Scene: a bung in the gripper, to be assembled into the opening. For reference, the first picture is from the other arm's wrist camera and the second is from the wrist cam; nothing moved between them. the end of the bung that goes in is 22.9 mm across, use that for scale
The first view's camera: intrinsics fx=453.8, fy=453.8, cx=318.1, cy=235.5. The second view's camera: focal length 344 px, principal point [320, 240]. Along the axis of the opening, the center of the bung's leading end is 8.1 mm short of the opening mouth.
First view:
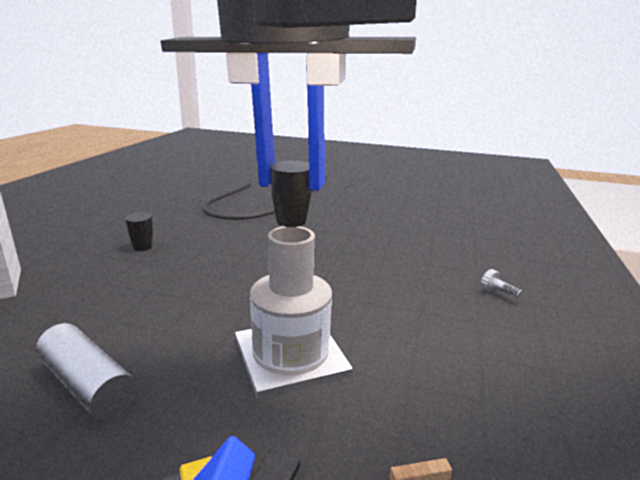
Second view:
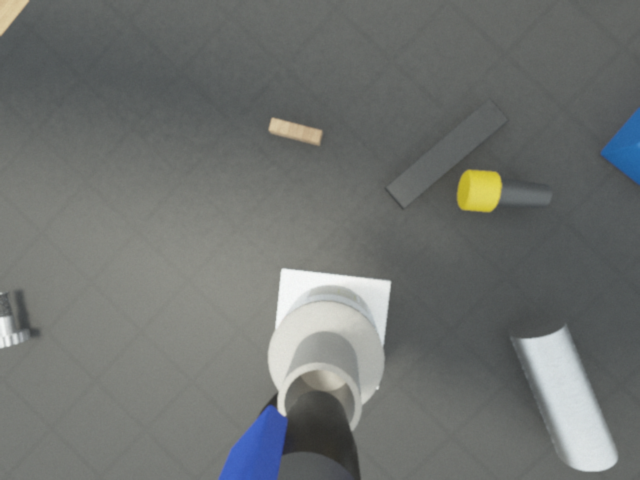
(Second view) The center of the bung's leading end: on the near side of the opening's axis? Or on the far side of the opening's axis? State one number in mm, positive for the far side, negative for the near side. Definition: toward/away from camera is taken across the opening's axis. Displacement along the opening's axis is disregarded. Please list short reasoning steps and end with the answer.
The second view: leading end at [317, 418], opening at [319, 404]
The first view: leading end at [291, 221], opening at [291, 234]
Let g be the gap along the axis, d the offset away from the second view's camera, and s the offset to the right in the second view
s ≈ 0.1 mm
In the second view it looks 3.7 mm out along the axis: 0.47 g + 0.88 d = 3.7
In the first view it looks 7.4 mm out along the axis: 0.92 g + 0.38 d - 0.11 s = 7.4
Solving: g = 8.1 mm, d = -0.1 mm
Answer: -0.1
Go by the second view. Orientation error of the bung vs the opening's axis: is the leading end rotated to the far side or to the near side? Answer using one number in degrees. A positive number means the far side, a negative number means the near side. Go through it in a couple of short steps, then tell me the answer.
If it were straight, the bung would be seen about 30° from end-on
It's seen about 30° from end-on
Its rear end leans 30 - 30 = 0°
Answer: 0
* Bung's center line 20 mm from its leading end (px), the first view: [291, 189]
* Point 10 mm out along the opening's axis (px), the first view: [291, 218]
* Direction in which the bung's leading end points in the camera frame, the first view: [-0.03, 0.92, 0.40]
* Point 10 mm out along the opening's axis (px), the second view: [317, 422]
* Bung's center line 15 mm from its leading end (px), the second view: [313, 450]
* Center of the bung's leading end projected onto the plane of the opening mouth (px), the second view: [319, 404]
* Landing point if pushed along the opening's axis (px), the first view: [291, 234]
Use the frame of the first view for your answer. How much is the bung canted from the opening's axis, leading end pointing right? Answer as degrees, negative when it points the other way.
0
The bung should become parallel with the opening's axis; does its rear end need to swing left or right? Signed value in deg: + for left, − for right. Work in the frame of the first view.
0
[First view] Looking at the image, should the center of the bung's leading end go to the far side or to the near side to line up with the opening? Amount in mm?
0.2 mm to the far side
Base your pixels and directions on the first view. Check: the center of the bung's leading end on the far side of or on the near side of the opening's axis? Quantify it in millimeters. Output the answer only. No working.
0.2 mm to the near side
